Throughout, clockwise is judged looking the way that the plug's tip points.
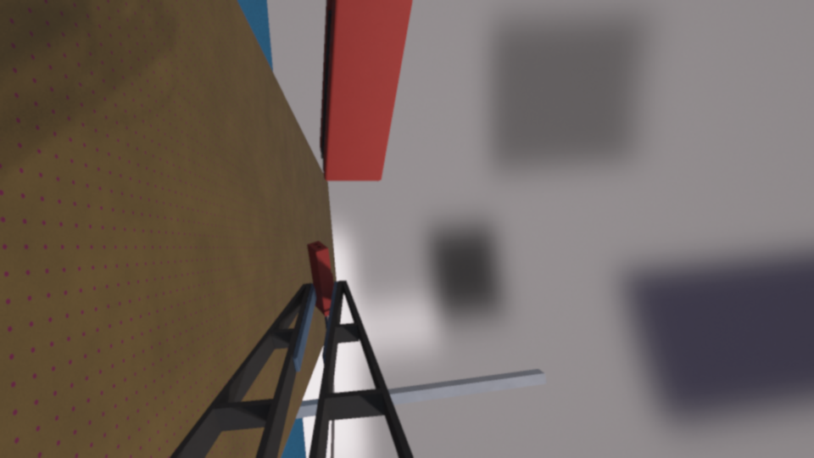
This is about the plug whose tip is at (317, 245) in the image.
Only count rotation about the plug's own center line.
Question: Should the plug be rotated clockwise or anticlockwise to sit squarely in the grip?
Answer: anticlockwise
